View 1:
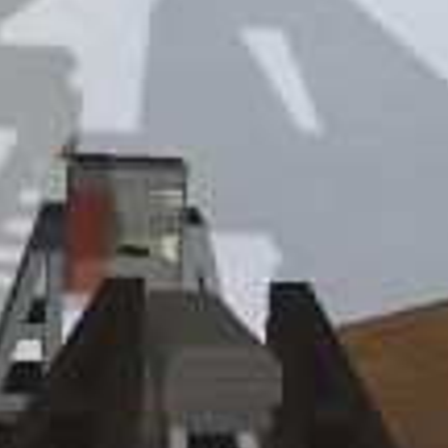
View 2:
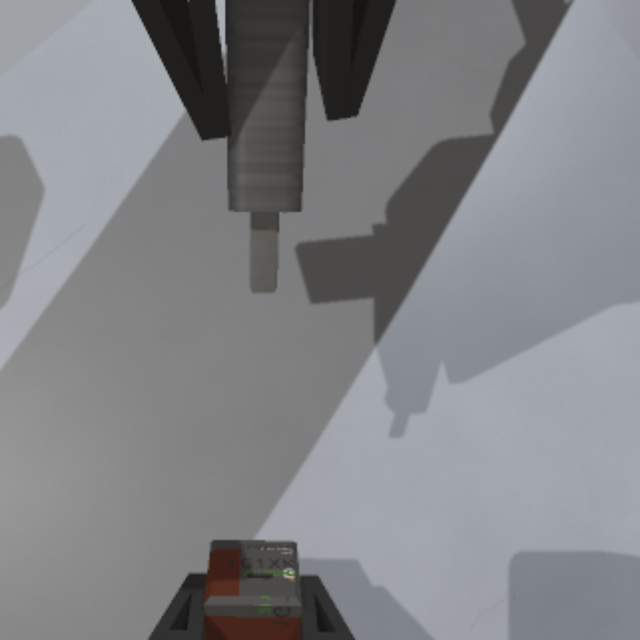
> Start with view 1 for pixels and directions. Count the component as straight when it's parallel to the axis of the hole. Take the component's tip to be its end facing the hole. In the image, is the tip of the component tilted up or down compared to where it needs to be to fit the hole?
down
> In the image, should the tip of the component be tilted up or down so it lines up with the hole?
up
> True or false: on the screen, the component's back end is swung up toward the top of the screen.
True
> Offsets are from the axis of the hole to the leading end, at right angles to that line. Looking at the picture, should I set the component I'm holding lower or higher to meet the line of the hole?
lower
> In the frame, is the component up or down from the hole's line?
It's up from the line in the frame.
